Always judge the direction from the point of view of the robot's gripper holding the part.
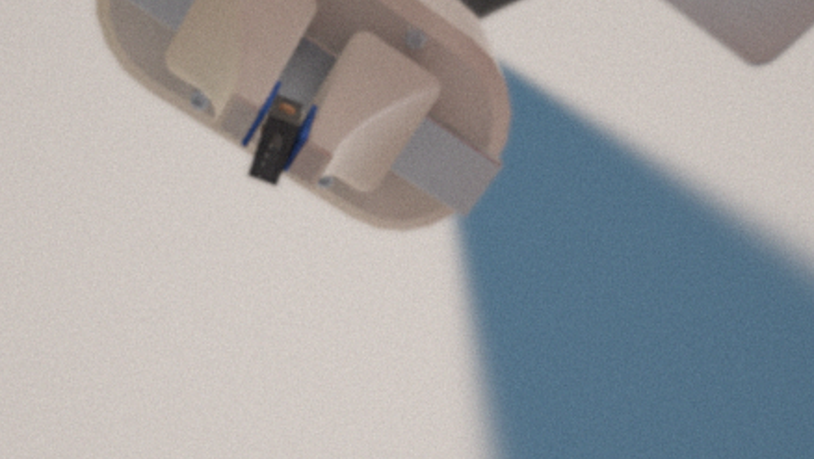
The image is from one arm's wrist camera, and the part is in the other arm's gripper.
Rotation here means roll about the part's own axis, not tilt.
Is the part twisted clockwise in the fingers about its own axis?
yes
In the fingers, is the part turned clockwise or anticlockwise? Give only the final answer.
clockwise
